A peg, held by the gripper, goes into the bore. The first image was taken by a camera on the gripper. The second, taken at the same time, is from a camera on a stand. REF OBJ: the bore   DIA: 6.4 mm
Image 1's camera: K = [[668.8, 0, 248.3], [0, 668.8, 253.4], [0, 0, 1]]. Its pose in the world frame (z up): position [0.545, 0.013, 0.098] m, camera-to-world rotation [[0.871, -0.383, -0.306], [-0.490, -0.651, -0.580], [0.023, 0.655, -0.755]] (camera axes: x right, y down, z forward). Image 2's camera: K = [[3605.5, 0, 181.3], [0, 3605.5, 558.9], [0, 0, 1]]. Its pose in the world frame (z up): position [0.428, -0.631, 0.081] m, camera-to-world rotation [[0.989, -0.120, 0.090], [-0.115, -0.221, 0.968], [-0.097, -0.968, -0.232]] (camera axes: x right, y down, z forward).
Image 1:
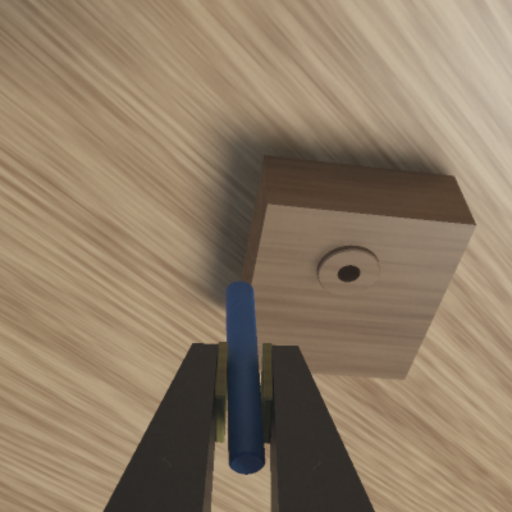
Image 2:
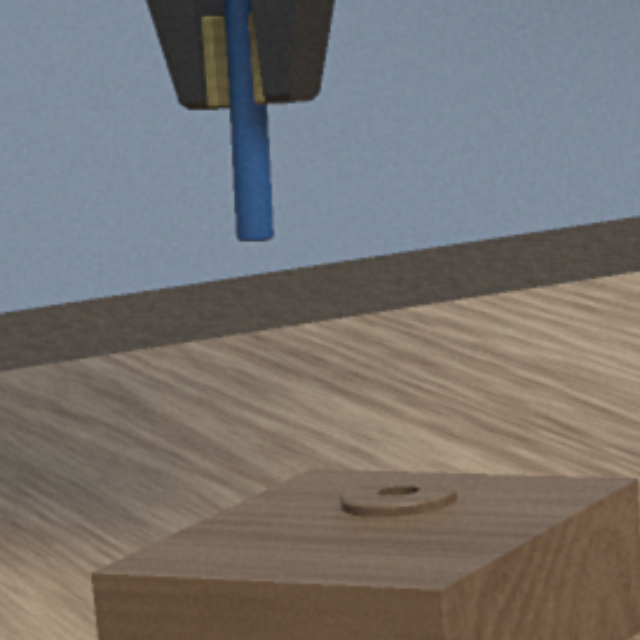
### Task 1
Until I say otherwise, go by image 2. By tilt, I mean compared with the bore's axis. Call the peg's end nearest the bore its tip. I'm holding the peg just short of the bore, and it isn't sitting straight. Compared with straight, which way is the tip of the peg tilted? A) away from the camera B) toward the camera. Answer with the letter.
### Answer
B

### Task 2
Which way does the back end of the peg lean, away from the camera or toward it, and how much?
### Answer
Away from the camera, 4 degrees.

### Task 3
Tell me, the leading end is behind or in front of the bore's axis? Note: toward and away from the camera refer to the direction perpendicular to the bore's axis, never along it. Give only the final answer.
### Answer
Behind

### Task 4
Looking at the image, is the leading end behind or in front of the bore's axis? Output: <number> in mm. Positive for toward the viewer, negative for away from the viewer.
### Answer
-36.4

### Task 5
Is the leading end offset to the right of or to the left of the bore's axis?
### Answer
Left

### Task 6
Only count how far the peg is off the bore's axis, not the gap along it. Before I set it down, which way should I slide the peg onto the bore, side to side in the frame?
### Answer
Right
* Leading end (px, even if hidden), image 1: [239, 290]
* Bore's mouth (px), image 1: [348, 273]
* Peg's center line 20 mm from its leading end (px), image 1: [242, 359]
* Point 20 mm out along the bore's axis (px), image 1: [359, 327]
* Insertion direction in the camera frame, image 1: [-0.02, -0.66, 0.76]
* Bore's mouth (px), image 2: [397, 491]
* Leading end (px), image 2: [255, 240]
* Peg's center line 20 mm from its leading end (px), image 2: [248, 112]
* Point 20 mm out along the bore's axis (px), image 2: [386, 359]
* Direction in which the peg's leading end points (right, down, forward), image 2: [0.05, 0.98, 0.17]
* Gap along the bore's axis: 34.1 mm
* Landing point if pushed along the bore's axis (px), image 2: [275, 451]
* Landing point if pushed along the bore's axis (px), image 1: [237, 195]
